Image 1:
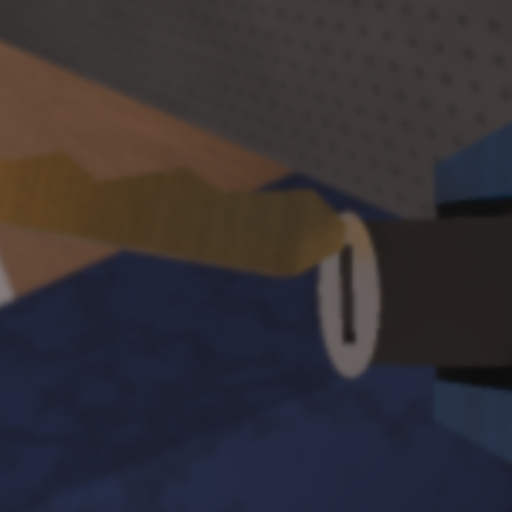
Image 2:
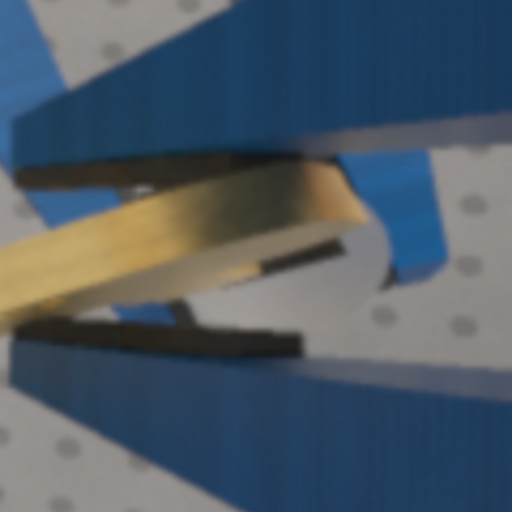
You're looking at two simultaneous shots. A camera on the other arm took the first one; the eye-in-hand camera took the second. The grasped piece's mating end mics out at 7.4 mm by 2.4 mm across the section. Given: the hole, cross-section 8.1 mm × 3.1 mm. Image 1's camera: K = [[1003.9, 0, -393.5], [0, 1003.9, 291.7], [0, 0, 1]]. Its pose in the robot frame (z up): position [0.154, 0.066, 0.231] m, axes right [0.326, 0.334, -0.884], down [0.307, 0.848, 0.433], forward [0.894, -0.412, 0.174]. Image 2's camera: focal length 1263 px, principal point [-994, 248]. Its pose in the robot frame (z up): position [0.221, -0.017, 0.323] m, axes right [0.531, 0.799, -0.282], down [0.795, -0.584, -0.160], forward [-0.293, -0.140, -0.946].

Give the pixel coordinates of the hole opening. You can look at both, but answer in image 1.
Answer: [347, 294]

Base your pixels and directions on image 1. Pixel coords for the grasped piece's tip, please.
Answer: [336, 238]

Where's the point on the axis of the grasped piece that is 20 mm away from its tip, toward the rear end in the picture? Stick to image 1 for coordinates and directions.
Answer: [82, 195]

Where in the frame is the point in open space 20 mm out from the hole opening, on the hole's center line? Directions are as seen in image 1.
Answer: [77, 298]

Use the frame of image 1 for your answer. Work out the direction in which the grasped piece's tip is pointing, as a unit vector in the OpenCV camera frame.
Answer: [0.97, 0.19, -0.15]

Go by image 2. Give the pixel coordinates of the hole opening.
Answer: [274, 255]

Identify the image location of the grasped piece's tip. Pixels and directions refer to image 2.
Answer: [205, 276]

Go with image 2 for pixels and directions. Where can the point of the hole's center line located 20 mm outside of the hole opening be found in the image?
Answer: [326, 287]

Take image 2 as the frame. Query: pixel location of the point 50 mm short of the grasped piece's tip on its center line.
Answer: [33, 283]

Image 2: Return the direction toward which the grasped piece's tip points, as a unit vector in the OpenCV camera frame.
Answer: [0.79, 0.00, 0.61]

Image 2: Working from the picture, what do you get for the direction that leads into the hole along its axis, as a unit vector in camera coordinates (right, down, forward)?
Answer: [0.60, -0.11, 0.79]

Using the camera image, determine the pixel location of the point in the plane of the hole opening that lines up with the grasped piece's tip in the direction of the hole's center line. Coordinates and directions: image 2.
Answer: [204, 275]

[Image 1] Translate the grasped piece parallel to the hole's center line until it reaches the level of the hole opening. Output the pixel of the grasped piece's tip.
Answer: [345, 238]

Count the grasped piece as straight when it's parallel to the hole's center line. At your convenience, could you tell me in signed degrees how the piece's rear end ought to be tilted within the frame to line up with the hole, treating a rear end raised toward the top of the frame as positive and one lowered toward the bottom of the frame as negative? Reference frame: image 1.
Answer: -12°

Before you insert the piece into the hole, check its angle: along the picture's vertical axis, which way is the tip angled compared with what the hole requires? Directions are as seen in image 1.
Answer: Down

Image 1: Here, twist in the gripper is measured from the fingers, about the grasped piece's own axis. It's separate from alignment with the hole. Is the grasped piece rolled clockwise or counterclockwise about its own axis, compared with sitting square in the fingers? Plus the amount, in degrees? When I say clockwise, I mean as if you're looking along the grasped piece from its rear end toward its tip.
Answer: Counterclockwise, 23°

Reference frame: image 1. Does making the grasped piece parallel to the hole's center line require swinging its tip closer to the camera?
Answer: Yes

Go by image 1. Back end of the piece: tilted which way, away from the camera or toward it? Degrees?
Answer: Toward the camera, 11°

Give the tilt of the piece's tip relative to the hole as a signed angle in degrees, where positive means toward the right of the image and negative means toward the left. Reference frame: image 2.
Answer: +15°
